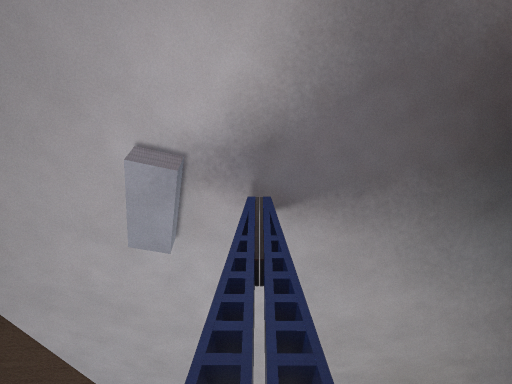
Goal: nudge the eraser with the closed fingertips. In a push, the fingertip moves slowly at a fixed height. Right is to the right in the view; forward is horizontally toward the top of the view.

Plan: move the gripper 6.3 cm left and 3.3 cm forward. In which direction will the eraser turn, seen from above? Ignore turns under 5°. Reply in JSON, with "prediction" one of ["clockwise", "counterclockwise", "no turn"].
{"prediction": "counterclockwise"}
